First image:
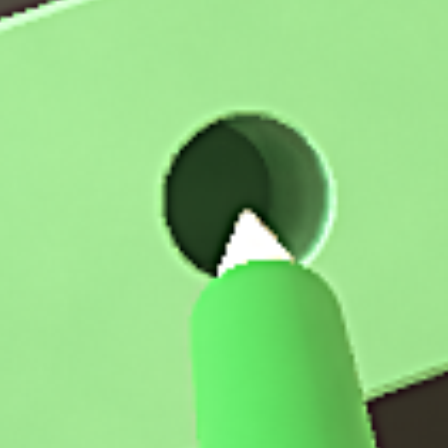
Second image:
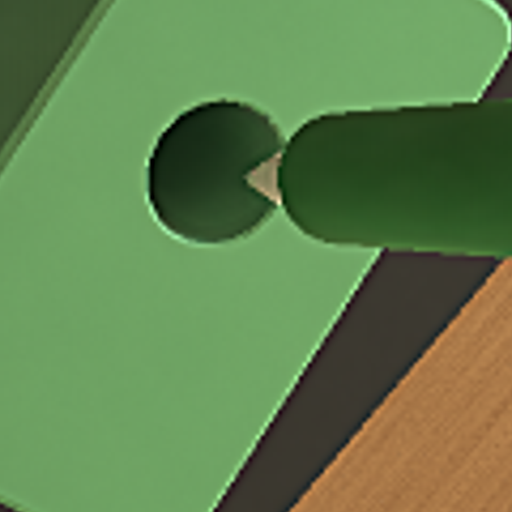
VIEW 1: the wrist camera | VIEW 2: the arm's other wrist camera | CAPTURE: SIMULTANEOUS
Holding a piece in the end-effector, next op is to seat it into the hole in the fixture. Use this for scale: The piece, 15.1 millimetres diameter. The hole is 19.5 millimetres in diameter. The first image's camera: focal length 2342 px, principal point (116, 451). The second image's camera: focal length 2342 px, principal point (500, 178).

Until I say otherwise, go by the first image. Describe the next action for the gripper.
Tilt the piece's rear end 5° right and 17° up in the image, pivoting on its leading end. Shift the piece 2 mm right and 2 mm up in the image. Then slide it straight in.

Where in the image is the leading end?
(247, 218)

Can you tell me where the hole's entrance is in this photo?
(247, 200)

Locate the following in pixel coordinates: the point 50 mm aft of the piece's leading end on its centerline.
(276, 391)

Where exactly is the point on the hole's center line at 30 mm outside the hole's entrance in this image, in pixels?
(289, 206)

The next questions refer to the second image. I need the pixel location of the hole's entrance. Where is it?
(218, 173)

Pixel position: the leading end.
(251, 178)

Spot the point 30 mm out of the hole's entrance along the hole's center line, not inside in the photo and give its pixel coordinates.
(312, 240)

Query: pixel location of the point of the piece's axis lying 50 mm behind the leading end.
(386, 178)

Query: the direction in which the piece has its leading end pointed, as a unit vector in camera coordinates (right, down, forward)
[-0.39, 0.00, 0.92]

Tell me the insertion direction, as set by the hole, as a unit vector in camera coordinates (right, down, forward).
[-0.48, -0.27, 0.83]

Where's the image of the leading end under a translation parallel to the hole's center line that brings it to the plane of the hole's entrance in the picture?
(219, 156)

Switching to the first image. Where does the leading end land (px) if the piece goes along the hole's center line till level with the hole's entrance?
(234, 215)

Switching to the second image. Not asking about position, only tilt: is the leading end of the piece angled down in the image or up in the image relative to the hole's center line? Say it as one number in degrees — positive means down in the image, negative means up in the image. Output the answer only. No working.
17

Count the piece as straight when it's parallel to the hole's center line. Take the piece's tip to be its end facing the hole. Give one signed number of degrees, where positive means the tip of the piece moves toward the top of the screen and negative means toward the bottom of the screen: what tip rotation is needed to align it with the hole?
17

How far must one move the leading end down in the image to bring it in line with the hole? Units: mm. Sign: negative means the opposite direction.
2
